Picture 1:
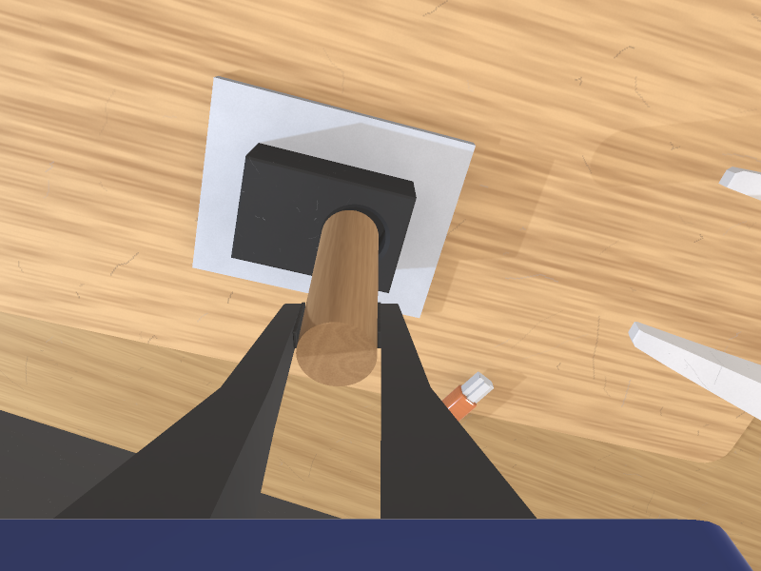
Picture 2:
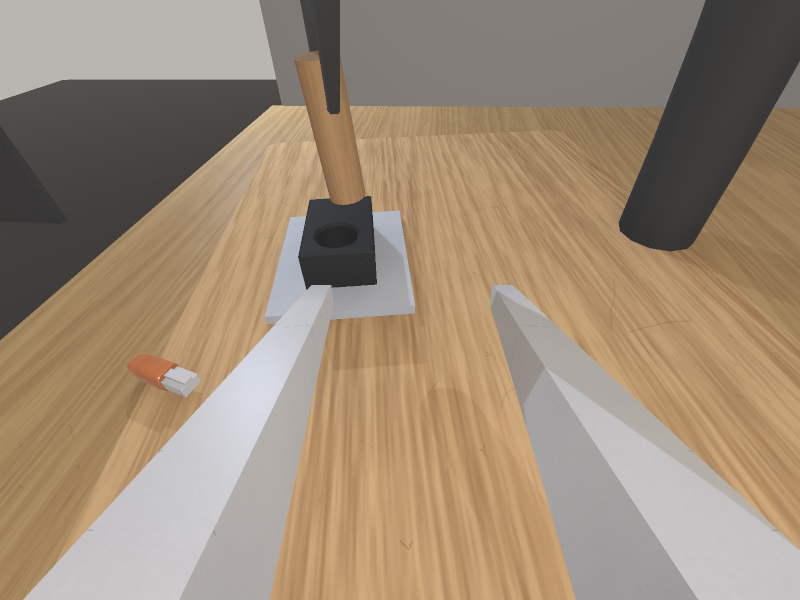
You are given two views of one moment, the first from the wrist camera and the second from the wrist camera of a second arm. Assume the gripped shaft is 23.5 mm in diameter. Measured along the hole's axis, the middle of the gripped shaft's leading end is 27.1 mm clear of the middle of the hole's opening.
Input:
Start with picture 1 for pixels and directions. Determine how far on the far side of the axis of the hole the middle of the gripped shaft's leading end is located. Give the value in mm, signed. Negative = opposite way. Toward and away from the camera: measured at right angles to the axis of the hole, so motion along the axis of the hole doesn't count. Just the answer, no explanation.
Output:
-11
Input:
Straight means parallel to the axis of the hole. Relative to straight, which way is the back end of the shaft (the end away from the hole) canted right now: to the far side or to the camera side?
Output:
Far side
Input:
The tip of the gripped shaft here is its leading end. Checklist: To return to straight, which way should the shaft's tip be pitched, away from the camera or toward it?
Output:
The tip should be pitched 5° away from the camera.
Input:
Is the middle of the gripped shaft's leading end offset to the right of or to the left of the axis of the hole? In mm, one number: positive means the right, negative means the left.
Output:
-2
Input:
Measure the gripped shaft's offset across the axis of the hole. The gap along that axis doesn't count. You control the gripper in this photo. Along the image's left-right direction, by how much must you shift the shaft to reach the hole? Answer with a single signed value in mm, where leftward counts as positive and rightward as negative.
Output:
-2 mm
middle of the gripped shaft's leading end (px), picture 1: (350, 236)
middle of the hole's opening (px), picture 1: (354, 238)
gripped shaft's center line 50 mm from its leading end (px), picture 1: (342, 302)
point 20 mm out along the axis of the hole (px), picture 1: (352, 254)
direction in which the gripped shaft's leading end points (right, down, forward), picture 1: [0.00, -0.51, 0.86]
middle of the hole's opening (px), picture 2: (336, 234)
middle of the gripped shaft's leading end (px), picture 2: (347, 195)
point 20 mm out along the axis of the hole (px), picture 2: (332, 208)
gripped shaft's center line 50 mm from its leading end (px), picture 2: (329, 114)
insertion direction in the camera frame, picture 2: [0.02, 0.73, 0.68]
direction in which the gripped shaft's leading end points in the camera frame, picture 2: [0.10, 0.71, 0.70]
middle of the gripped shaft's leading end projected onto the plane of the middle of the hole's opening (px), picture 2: (352, 231)
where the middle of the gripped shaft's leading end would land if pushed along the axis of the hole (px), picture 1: (353, 215)
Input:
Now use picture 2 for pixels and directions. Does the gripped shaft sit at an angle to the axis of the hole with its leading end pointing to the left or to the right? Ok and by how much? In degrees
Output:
right, 5 degrees
